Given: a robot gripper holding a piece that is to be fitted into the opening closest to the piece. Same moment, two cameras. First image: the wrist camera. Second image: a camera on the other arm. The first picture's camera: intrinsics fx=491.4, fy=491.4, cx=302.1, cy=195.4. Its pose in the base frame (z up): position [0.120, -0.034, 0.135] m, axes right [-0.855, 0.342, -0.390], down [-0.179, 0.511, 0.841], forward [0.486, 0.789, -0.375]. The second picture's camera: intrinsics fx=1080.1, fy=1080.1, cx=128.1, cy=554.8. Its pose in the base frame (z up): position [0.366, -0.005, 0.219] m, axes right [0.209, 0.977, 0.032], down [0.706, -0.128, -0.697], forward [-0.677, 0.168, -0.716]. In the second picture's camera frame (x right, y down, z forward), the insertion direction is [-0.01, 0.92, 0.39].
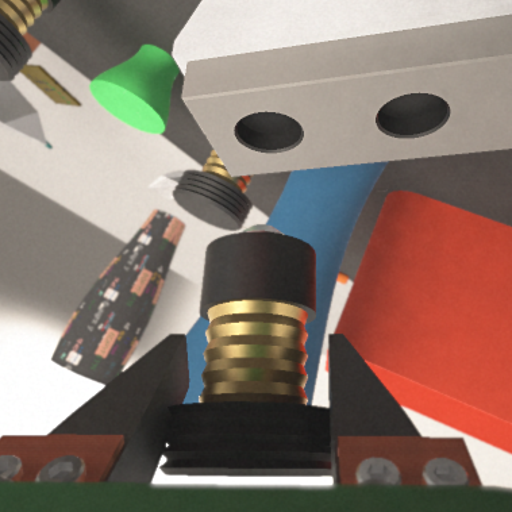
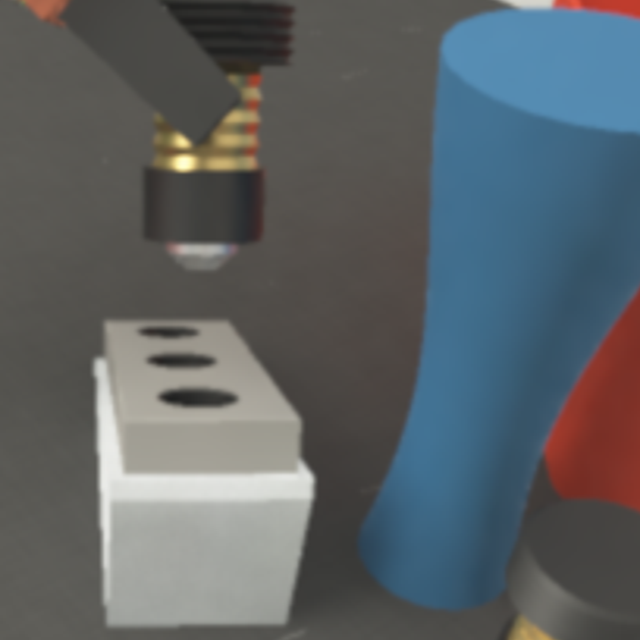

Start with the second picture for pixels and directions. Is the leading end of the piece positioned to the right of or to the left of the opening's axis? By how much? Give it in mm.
Left, 0.4 mm
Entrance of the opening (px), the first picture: (269, 133)
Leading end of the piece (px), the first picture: (262, 230)
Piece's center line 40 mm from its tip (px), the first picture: (252, 425)
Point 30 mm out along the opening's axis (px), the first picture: (263, 243)
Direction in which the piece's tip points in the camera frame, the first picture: [0.01, -0.88, 0.48]
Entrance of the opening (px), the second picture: (197, 397)
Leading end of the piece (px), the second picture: (200, 268)
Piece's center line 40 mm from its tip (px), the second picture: (208, 49)
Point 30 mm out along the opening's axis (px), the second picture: (203, 251)
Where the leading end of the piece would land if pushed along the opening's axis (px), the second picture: (196, 397)
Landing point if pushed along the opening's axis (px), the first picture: (267, 132)
